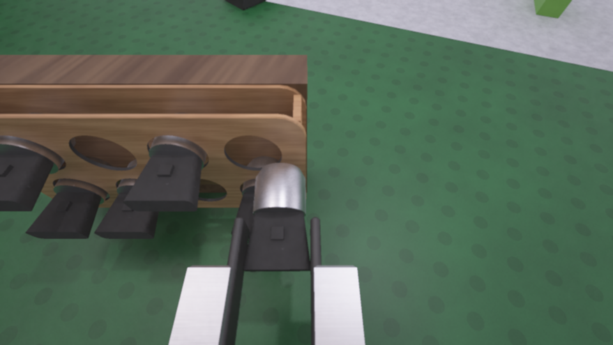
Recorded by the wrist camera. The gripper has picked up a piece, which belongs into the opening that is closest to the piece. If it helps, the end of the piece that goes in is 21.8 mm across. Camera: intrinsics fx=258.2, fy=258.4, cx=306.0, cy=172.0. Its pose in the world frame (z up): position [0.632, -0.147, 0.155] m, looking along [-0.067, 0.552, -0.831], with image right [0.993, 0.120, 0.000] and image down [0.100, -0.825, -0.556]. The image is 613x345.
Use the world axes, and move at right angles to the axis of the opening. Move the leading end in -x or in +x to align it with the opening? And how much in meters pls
0.0117 m -x
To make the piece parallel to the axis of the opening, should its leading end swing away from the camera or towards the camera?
away
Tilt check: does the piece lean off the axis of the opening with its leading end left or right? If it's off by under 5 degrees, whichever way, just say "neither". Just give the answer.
neither
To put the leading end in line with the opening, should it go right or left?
left
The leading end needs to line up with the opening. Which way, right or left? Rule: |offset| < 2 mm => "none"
left
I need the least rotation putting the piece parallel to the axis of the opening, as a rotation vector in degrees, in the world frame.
[-9, -1, 0]
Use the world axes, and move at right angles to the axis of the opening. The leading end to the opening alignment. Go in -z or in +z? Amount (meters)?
0.0068 m +z
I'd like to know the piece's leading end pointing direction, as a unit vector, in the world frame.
[-0.13, 0.98, 0.15]
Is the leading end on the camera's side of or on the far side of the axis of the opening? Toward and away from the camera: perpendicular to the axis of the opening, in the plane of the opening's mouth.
far side
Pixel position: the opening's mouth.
(253, 154)
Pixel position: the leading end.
(281, 171)
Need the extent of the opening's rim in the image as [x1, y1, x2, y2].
[224, 135, 281, 170]
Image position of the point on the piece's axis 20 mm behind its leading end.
(279, 215)
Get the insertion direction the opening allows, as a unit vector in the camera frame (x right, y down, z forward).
[0.00, -0.83, 0.56]
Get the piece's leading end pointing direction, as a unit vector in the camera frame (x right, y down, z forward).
[-0.01, -0.91, 0.42]
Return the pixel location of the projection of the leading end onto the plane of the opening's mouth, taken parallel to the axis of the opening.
(281, 163)
